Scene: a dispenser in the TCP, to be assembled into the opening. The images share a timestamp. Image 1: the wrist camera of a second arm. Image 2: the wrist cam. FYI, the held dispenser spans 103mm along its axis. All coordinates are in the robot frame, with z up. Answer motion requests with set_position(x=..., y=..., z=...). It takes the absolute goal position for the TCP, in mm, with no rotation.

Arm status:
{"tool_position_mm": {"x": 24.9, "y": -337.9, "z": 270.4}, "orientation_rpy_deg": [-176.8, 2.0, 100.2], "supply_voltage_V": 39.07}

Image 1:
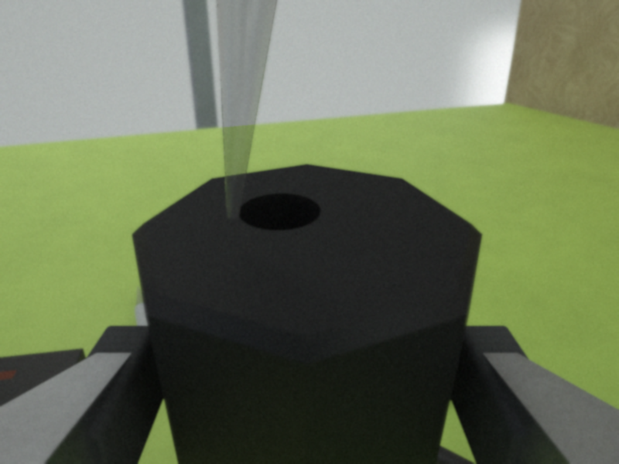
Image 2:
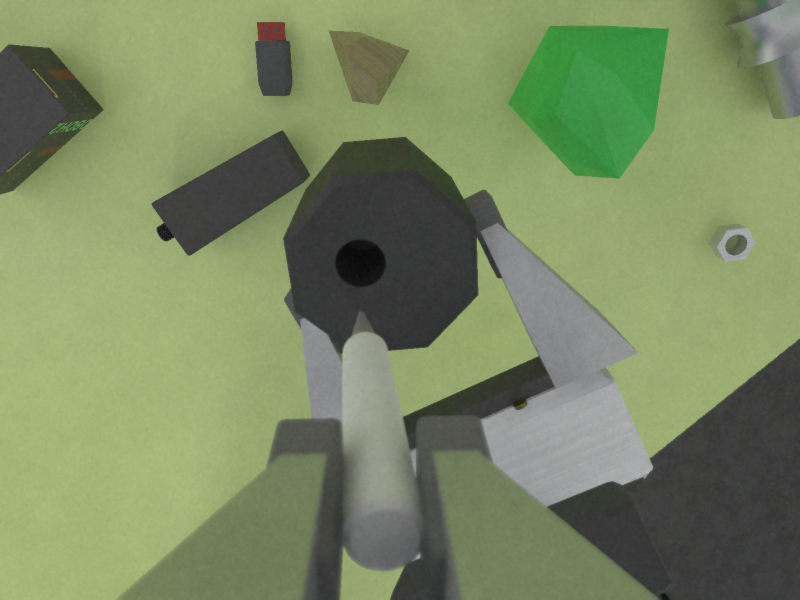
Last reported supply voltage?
39.07 V
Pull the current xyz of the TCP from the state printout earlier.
{"x": 24.9, "y": -337.9, "z": 270.4}
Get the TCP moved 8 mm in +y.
set_position(x=24.9, y=-329.9, z=270.4)
